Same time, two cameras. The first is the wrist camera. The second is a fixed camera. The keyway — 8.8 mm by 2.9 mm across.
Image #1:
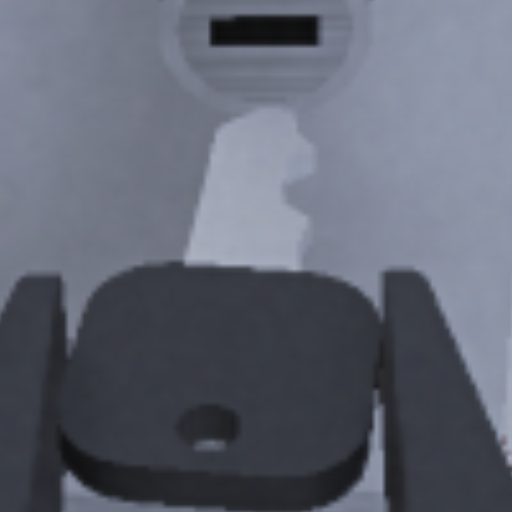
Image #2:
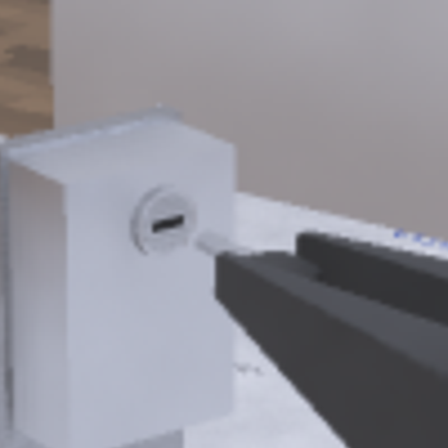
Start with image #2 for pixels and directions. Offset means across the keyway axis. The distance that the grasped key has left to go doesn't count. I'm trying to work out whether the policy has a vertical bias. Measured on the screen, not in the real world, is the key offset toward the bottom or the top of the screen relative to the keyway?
Top
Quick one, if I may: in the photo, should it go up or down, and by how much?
Down, 1 mm
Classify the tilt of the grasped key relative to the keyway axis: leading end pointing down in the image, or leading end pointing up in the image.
Up
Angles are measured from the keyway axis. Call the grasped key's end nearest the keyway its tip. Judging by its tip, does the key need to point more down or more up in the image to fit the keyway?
down
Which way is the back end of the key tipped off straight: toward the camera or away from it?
The back end is tipped toward the camera.
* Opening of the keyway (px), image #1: (265, 31)
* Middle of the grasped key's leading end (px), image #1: (277, 120)
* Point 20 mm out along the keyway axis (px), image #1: (266, 180)
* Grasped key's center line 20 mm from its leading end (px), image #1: (242, 289)
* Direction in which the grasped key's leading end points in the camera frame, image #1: [0.13, -0.59, 0.80]
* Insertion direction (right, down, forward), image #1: [0.00, -0.59, 0.81]
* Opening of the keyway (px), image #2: (167, 224)
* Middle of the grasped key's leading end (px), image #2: (204, 236)
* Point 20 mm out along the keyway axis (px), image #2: (218, 247)
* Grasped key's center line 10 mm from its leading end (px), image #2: (225, 248)
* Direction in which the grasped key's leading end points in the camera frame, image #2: [-0.43, -0.29, 0.86]
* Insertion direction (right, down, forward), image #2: [-0.54, -0.27, 0.80]
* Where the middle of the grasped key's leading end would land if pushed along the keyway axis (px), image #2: (170, 220)
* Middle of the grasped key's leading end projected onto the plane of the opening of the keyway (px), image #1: (275, 23)
